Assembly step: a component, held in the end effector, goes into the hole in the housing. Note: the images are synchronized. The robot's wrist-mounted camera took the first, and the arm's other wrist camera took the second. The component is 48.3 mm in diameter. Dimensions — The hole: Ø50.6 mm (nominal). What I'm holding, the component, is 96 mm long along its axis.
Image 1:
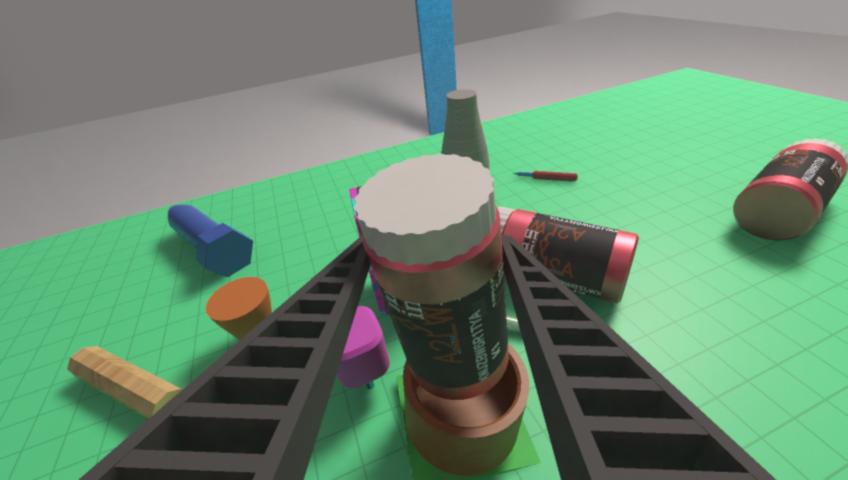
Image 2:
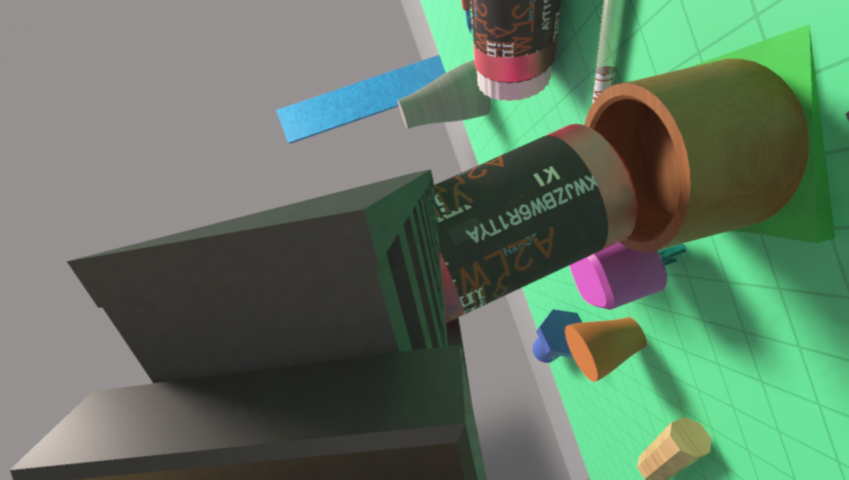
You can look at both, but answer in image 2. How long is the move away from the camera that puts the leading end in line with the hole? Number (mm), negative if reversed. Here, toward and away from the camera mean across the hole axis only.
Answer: -6.5
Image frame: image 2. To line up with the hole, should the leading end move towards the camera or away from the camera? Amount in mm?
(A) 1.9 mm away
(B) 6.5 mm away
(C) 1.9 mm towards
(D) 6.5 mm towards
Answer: D
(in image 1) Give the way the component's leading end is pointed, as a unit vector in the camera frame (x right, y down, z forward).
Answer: [0.18, 0.75, 0.64]
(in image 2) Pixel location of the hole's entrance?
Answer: [624, 171]
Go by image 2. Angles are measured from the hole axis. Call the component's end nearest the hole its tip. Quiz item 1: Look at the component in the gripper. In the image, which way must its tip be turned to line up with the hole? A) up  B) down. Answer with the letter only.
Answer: B
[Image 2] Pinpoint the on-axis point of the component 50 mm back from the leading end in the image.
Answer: [477, 236]
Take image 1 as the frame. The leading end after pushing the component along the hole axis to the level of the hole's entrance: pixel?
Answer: [457, 364]
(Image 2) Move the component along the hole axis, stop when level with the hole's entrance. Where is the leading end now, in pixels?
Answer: [615, 177]
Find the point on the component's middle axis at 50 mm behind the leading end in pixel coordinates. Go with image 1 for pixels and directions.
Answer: [443, 284]
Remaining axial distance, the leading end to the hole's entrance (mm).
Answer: 8.2 mm
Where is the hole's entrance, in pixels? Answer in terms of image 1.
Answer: [465, 374]
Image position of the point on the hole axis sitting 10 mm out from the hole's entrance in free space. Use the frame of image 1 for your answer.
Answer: [466, 361]
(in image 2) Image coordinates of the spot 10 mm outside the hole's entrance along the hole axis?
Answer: [598, 178]
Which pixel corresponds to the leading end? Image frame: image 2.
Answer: [595, 182]
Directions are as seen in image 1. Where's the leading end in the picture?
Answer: [458, 354]
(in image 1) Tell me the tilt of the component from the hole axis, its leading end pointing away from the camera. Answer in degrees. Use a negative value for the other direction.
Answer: 4.9
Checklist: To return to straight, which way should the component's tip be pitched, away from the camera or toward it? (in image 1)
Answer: The tip should be pitched 4.9° toward the camera.
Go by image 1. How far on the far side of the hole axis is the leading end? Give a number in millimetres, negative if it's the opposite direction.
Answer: 5.1
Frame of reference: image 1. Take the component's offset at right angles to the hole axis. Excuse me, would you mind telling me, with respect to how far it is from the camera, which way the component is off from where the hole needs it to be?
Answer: Too far from the camera
